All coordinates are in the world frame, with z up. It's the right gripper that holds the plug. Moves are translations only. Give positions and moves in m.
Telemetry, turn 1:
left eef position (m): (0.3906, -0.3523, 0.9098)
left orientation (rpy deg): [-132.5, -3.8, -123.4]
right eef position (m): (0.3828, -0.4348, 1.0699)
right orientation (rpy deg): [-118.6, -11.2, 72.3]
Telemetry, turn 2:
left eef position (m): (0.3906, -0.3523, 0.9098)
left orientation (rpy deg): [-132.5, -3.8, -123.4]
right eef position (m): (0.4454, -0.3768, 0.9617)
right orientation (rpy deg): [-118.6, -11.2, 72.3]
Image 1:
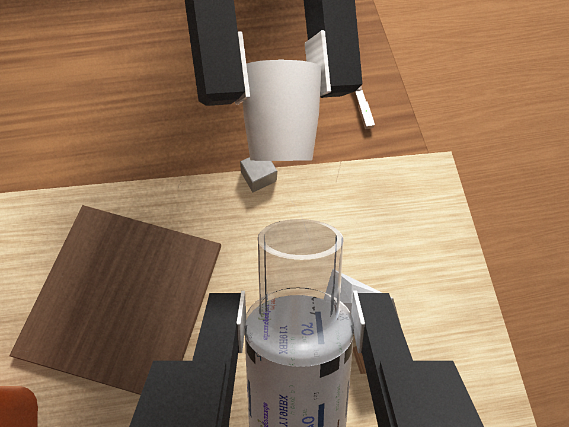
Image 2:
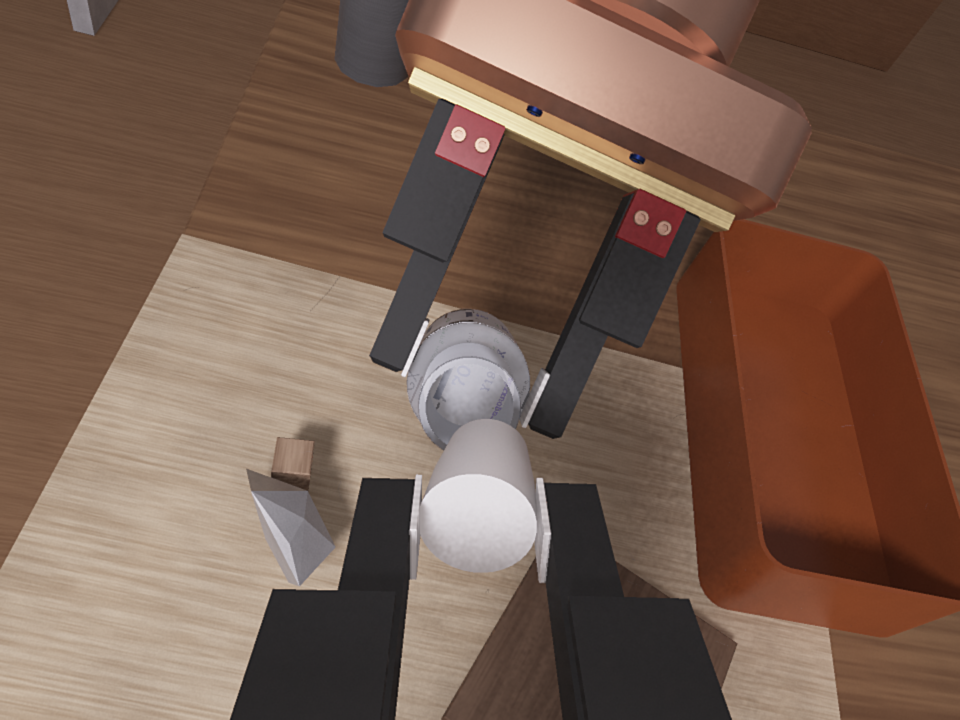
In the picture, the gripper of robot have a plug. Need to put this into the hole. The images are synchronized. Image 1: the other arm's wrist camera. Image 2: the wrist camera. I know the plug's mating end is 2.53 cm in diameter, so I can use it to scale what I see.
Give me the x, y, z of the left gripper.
(0.3906, -0.3523, 0.9098)

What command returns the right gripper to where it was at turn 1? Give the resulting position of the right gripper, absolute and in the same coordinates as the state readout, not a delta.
(0.3828, -0.4348, 1.0699)
